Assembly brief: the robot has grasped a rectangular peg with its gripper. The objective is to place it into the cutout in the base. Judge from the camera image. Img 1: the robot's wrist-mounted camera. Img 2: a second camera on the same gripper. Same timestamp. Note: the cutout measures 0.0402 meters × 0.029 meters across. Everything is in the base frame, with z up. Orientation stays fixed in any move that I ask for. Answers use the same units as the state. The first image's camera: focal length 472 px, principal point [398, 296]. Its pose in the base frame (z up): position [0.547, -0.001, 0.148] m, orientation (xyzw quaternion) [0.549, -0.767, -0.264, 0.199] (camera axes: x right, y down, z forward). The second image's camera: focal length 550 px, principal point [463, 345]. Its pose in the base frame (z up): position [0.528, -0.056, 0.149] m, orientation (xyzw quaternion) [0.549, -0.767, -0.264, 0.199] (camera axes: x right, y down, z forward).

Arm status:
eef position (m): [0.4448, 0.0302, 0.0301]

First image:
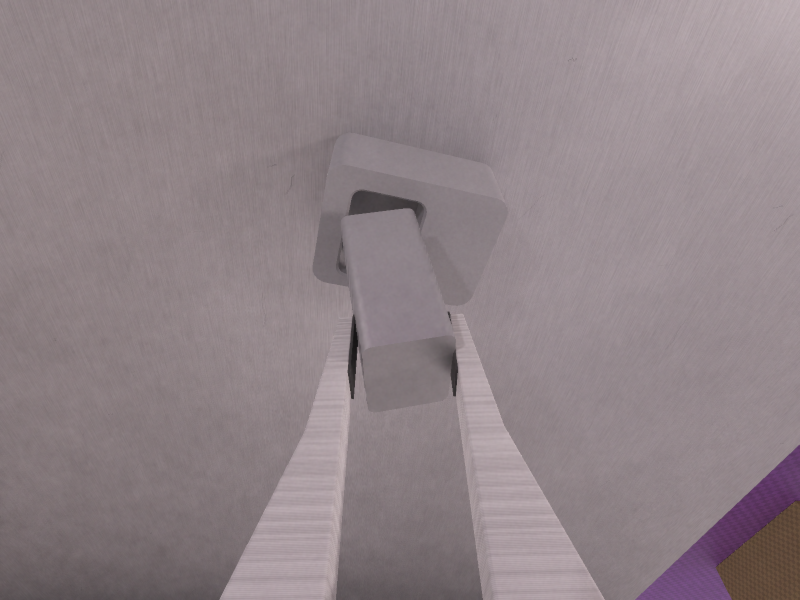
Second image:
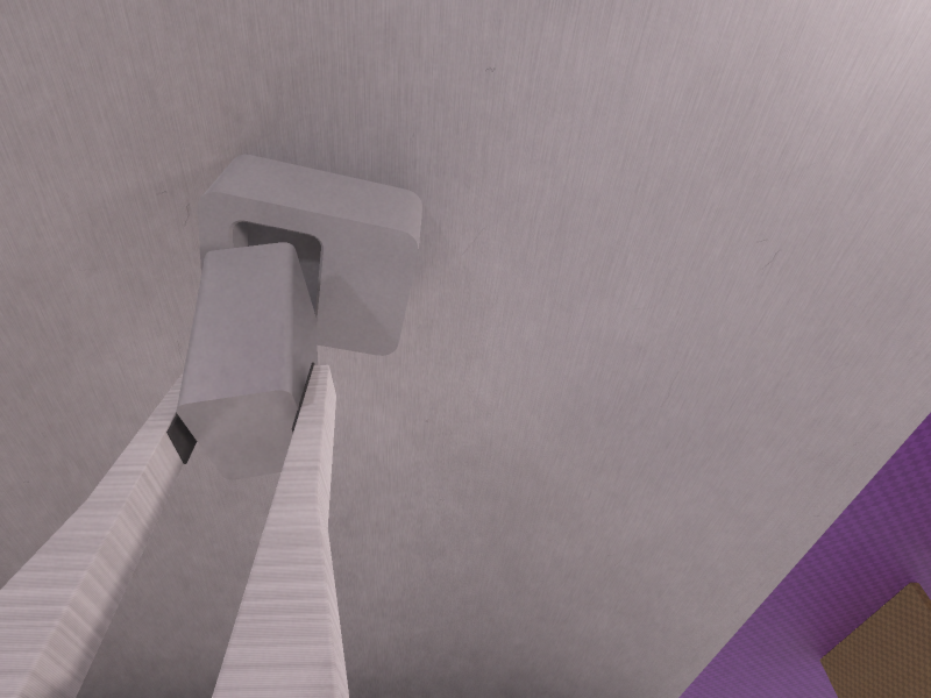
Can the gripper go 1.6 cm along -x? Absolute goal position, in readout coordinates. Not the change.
[0.4288, 0.0302, 0.0301]
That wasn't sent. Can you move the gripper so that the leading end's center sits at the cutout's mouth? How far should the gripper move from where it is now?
[-0.0028, 0.0013, -0.0121]
